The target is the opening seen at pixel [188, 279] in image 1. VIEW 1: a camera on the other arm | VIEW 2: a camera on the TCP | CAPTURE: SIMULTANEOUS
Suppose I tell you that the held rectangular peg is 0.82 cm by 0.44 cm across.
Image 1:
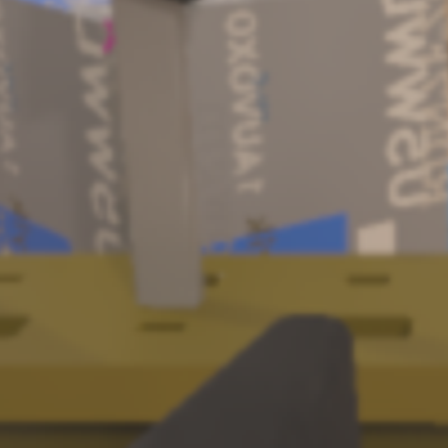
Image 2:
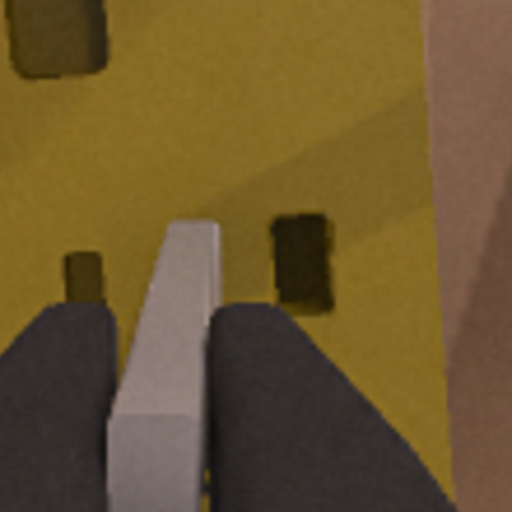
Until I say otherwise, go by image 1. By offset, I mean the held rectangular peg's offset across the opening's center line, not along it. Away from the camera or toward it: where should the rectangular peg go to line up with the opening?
Away from it
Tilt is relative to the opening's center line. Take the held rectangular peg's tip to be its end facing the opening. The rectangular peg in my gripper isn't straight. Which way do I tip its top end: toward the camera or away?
Away from the camera.
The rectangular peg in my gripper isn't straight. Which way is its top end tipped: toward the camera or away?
Toward the camera.
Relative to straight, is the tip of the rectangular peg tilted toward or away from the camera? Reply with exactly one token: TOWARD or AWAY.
AWAY
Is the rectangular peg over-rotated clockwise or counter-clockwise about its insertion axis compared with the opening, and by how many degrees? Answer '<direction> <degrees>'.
clockwise 5
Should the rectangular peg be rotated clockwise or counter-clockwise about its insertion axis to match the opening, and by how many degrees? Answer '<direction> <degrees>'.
counter-clockwise 5
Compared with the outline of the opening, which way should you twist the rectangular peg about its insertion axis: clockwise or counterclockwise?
Twist it counterclockwise.
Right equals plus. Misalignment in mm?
-2.5 mm
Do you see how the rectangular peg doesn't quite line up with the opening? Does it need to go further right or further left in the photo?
It needs to go further right.
